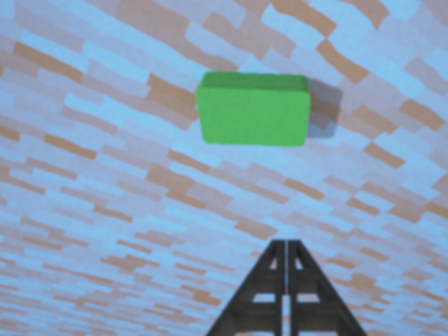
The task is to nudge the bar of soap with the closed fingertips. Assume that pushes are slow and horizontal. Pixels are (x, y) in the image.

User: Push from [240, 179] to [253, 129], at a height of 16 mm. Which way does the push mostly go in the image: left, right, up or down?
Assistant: up

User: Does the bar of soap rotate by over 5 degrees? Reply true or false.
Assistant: false
